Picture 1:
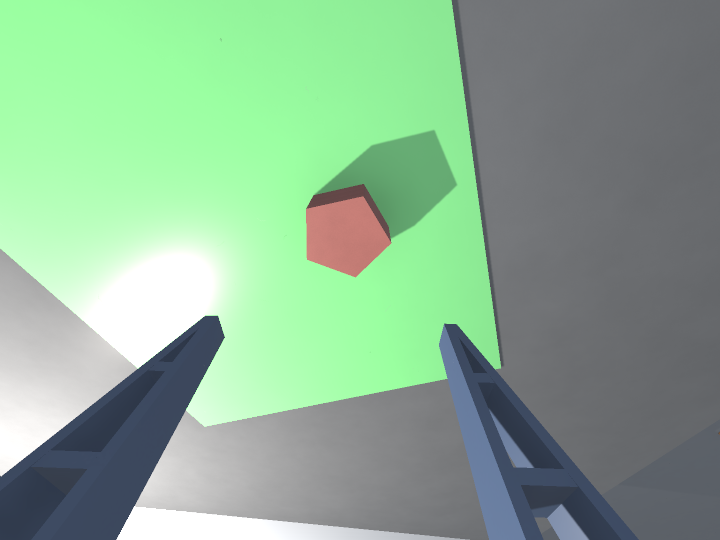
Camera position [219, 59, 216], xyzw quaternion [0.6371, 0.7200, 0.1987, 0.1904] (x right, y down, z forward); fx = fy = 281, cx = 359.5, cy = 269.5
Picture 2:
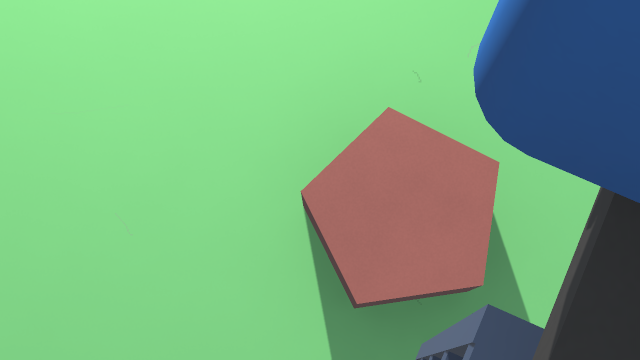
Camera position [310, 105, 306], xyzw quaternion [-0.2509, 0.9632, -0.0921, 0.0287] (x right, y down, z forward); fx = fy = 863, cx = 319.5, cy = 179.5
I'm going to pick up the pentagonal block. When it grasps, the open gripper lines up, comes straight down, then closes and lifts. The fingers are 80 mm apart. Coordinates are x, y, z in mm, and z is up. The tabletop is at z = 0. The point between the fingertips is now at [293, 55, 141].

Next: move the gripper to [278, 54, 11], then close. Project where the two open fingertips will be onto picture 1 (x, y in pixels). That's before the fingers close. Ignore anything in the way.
[295, 185] and [405, 189]

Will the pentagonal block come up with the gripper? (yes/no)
no

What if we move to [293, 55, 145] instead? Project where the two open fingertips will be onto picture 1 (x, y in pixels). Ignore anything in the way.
[217, 333] and [443, 341]

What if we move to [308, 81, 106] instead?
[308, 304] and [467, 309]

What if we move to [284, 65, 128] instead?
[258, 288] and [464, 295]

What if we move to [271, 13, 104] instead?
[152, 219] and [339, 225]

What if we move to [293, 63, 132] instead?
[252, 311] and [454, 318]

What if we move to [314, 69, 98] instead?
[287, 302] and [436, 307]

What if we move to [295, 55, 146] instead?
[216, 340] and [443, 348]
